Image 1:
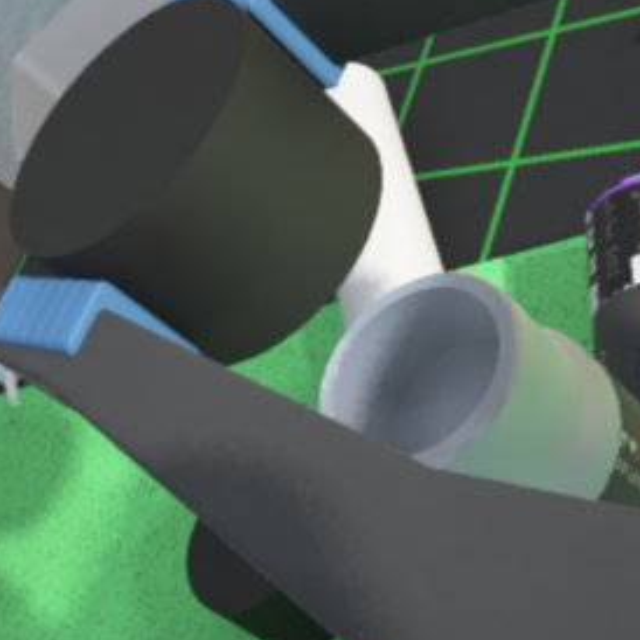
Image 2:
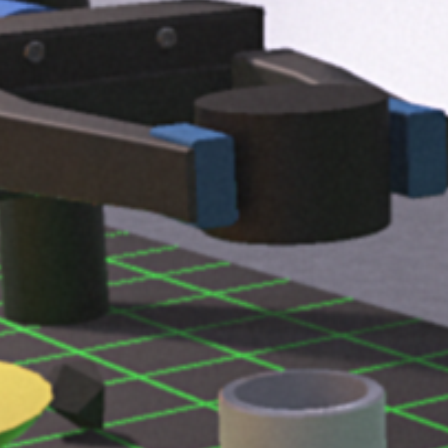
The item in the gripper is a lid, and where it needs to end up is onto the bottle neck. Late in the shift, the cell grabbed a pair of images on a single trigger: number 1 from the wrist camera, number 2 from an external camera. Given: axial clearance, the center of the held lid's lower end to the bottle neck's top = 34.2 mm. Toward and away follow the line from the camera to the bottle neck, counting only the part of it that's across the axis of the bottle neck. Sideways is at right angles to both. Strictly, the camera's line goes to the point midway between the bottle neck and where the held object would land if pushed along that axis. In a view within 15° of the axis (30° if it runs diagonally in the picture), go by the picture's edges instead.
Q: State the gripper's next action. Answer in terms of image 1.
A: It's lined up and straight, so guide it straight on.
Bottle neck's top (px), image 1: (411, 369)
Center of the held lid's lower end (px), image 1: (259, 239)
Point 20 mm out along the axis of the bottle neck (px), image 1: (326, 296)
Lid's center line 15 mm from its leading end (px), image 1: (180, 172)
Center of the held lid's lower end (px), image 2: (295, 225)
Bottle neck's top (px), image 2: (300, 390)
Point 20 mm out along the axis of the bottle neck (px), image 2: (297, 295)
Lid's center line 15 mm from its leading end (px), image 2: (292, 151)
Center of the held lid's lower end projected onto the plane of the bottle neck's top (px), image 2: (300, 390)
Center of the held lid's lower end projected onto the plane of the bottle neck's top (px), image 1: (412, 370)
